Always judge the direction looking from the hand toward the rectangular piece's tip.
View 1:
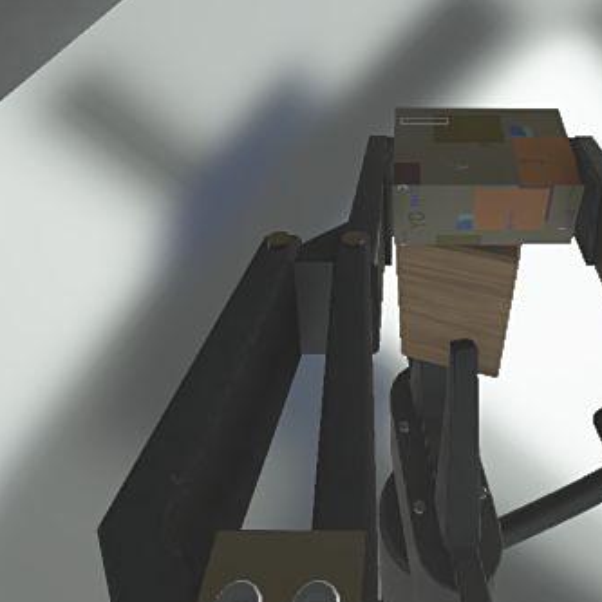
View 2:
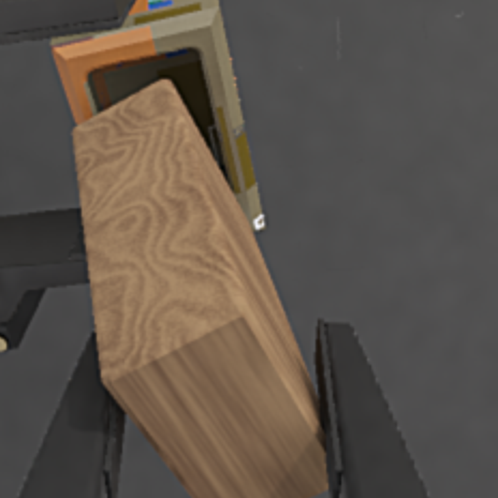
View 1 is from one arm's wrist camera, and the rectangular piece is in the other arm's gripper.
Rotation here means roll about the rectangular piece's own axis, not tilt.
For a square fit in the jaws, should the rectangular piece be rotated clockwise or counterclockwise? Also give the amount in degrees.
Clockwise, 26°
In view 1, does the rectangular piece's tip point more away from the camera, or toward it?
Toward
